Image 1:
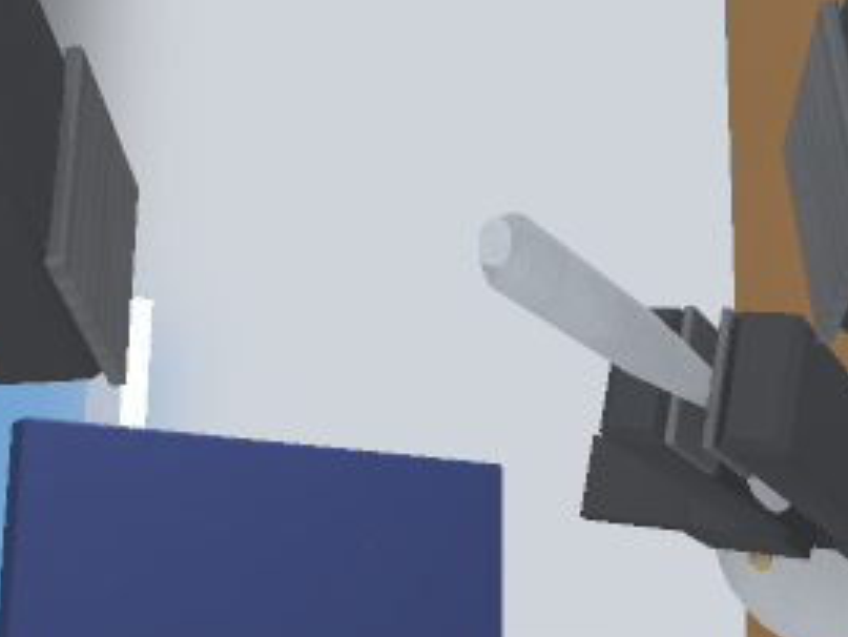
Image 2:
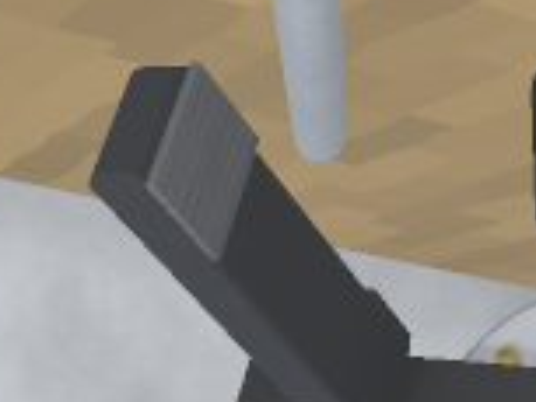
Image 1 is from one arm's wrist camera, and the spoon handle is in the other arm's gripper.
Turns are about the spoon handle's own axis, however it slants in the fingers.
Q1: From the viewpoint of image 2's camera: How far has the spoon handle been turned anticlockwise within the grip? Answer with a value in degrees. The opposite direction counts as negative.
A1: -8
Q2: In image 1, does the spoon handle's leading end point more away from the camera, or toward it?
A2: toward
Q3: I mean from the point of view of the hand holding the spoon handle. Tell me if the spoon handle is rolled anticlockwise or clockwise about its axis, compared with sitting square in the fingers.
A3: clockwise
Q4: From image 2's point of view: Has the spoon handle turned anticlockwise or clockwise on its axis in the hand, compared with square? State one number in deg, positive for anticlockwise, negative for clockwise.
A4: -8
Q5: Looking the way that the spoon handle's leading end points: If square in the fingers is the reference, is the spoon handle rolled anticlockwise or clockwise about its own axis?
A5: clockwise
